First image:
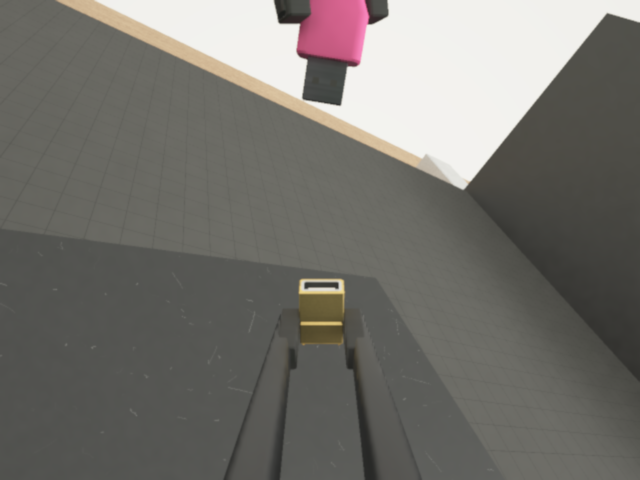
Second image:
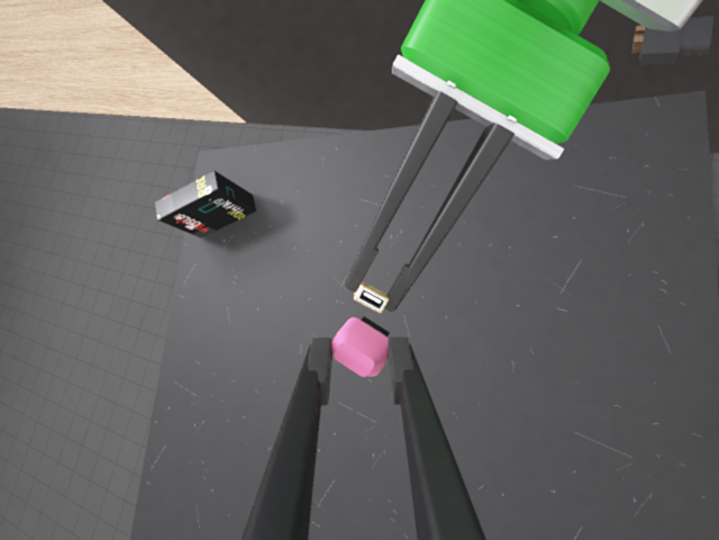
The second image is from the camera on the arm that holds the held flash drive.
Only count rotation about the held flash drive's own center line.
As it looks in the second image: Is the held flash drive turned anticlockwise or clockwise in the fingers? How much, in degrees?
clockwise, 30.0°

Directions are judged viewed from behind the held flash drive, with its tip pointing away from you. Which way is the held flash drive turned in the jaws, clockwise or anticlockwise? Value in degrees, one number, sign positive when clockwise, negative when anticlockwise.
30.0

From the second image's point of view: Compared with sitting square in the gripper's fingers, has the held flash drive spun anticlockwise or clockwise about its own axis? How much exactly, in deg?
clockwise, 30.0°

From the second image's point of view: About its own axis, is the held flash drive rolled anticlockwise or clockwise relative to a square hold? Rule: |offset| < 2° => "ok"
clockwise
